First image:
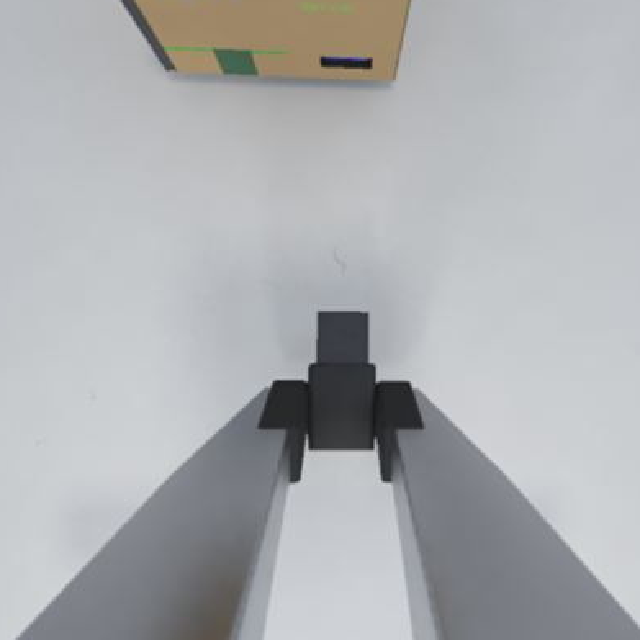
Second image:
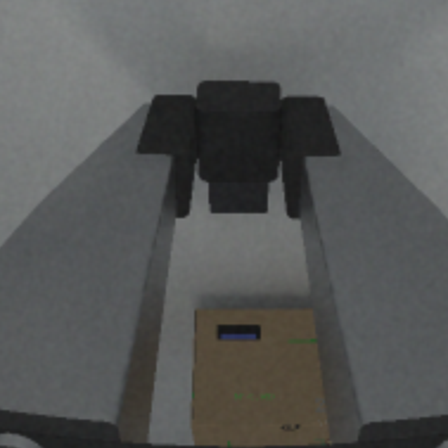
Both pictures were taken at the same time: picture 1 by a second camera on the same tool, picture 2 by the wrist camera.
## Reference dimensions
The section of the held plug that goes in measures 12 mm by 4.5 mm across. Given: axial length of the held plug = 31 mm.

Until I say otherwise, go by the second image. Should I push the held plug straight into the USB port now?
Yes. It's lined up and straight, so slide it straight in.
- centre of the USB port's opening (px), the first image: (346, 62)
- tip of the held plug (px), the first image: (343, 311)
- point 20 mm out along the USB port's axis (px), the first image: (345, 145)
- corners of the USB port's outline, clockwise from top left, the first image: (319, 56), (373, 58), (371, 69), (320, 67)
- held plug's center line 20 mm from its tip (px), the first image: (342, 398)
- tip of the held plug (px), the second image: (238, 205)
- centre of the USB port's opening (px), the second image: (238, 332)
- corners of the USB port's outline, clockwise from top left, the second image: (216, 324), (260, 325), (261, 340), (216, 339)
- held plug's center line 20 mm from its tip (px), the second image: (238, 139)
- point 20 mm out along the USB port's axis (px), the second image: (238, 297)
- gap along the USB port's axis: 59.3 mm
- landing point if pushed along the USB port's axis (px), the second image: (238, 333)
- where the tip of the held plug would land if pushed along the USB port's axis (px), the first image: (346, 62)
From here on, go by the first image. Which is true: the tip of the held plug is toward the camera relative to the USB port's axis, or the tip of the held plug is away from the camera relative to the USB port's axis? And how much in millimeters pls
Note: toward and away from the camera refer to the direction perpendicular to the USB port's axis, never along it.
toward, 0.2 mm
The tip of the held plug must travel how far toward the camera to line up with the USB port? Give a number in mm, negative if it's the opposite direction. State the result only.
-0.2
